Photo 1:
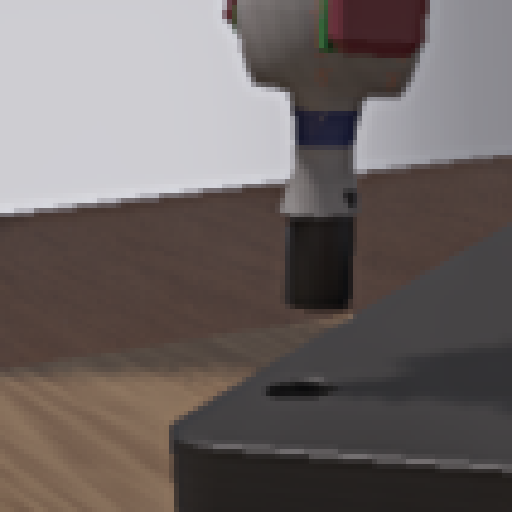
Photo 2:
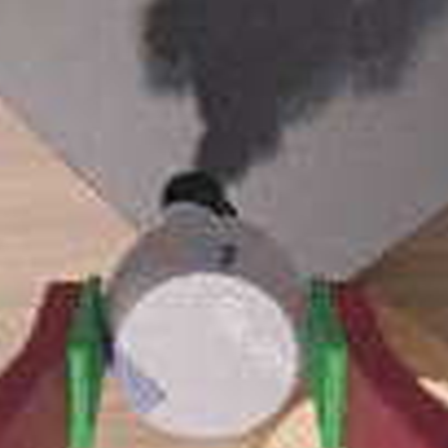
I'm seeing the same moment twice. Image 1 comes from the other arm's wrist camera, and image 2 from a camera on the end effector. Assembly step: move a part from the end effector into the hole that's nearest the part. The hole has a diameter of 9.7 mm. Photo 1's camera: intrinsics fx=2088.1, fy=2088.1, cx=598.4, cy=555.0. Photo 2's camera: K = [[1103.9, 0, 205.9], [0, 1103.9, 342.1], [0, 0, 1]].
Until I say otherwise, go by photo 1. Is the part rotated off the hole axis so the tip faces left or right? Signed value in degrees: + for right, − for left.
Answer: -6.1
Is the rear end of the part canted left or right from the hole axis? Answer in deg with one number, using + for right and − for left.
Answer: +6.1
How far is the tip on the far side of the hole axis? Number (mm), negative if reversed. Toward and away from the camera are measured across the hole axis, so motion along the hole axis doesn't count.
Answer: -1
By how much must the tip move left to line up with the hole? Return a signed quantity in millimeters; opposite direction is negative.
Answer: +3
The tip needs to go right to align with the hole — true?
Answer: no
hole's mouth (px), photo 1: [301, 389]
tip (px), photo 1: [316, 306]
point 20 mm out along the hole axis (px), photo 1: [292, 242]
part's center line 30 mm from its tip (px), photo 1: [328, 76]
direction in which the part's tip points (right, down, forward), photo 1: [-0.09, 0.96, 0.27]
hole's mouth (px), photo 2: [192, 201]
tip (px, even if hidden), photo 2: [206, 221]
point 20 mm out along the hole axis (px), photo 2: [192, 260]
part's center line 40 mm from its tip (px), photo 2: [206, 333]
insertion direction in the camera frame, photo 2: [-0.01, -0.52, 0.85]
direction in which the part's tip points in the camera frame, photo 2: [0.00, -0.41, 0.91]
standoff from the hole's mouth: 12 mm
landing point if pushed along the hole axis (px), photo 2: [205, 189]
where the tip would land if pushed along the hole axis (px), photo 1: [321, 390]
